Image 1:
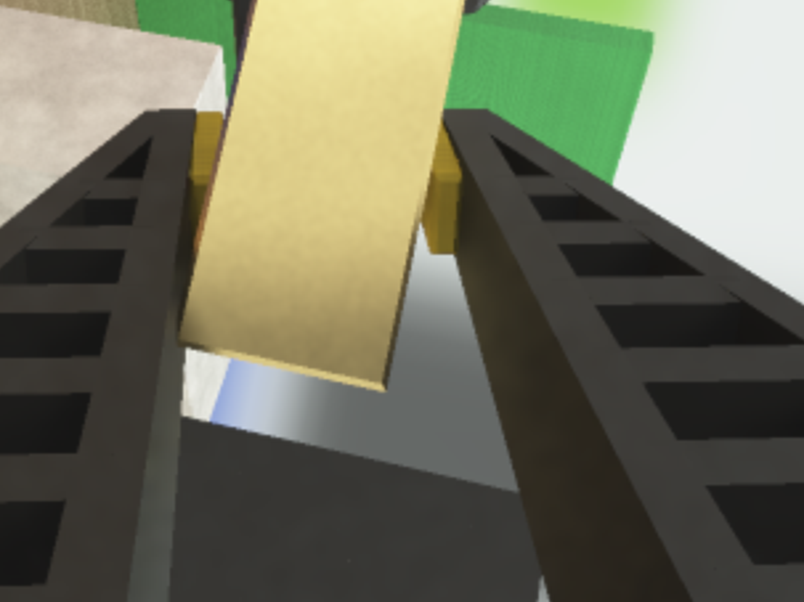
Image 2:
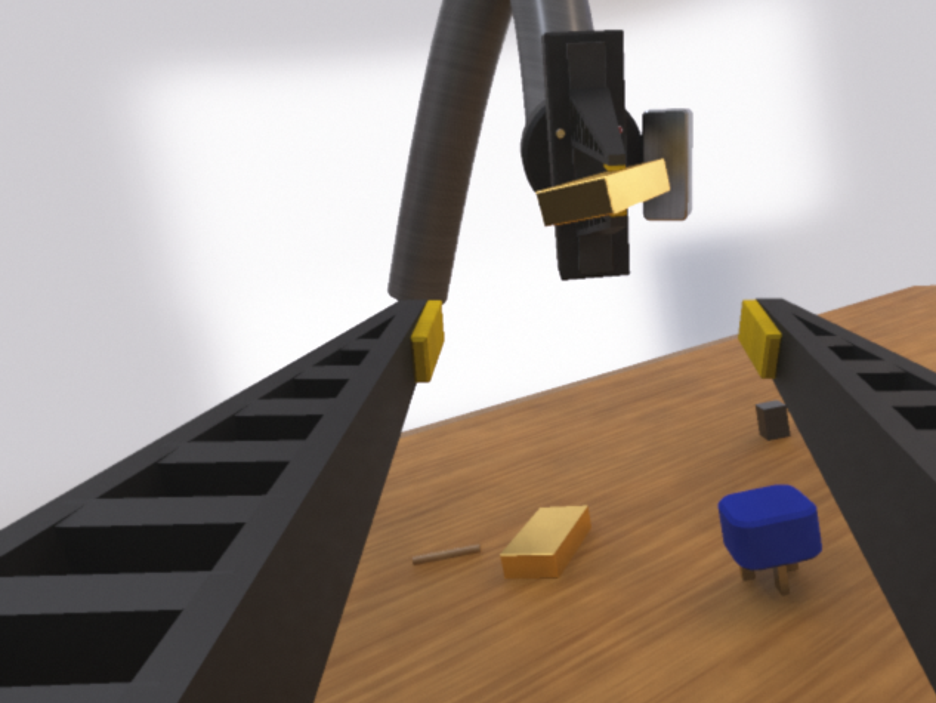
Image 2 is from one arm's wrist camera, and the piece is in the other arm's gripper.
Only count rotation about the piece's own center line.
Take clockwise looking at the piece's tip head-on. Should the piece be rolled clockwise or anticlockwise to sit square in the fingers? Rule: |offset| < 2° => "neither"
Clockwise
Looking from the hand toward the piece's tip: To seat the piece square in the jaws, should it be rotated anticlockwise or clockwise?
Anticlockwise
